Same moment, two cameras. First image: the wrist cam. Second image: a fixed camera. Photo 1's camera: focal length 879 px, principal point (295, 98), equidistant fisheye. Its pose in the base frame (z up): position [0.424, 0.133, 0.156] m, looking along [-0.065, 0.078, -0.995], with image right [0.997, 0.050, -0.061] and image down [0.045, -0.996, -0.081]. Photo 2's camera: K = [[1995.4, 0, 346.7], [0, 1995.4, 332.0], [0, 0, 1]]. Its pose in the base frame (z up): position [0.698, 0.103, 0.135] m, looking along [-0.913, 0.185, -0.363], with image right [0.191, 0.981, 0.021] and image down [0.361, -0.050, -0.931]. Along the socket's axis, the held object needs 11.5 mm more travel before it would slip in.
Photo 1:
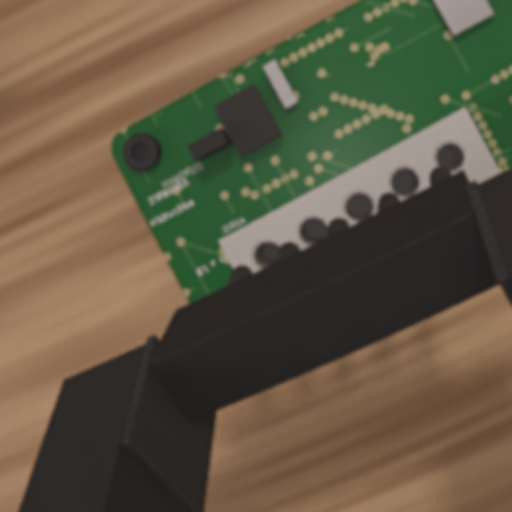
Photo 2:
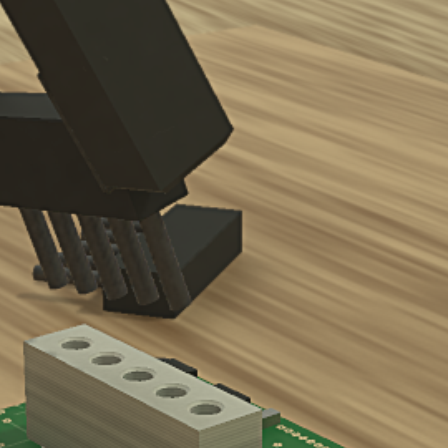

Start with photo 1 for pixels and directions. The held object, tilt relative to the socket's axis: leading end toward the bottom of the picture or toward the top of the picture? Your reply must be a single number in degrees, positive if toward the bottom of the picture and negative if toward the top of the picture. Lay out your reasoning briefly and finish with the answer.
Leading end at (338, 227)
30 mm back along its center line: (321, 327)
If it were straight, that would be at (335, 246)
The difference has a component of 83.3 px toward the bottom of the picture
At about 9.14 px/mm, that's 83.3 / 9.14 = 9.1 mm
Its rear end leans asin(9.1 / 30) = 18° that way, so its leading end points toward the top of the picture
So: -18
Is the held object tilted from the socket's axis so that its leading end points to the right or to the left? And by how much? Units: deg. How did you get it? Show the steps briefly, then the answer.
Leading end at (338, 227)
30 mm back along its center line: (321, 327)
If it were straight, that would be at (335, 246)
The difference has a component of 13.9 px to the left
At about 9.29 px/mm, that's 13.9 / 9.29 = 1.5 mm
Its rear end leans asin(1.5 / 30) = 3° that way, so its leading end points to the right
So: 3 degrees right
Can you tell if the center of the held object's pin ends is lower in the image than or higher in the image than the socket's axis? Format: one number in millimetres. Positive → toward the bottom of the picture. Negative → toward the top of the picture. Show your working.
Leading end at (338, 227), socket at (359, 207)
Gap along the axis ≈ 11.5 mm
Pushed straight in, it lands at (339, 222)
Its miss has a component of 15.4 px toward the bottom of the picture
Scale that way ≈ 6.49 px/mm
Offset = 15.4 / 6.49 = 2.4 mm
So: 2.4
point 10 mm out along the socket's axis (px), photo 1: (360, 210)
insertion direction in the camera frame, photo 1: [0.06, 0.08, 0.99]
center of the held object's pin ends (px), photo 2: (117, 295)
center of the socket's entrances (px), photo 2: (138, 374)
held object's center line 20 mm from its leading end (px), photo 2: (71, 170)
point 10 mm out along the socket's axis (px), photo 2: (137, 310)
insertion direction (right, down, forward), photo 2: [-0.02, 0.93, 0.36]
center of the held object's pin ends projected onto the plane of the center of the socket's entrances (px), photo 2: (119, 367)
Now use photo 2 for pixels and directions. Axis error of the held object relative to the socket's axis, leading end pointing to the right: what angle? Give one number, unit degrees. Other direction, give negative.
18
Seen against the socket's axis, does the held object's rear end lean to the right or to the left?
left
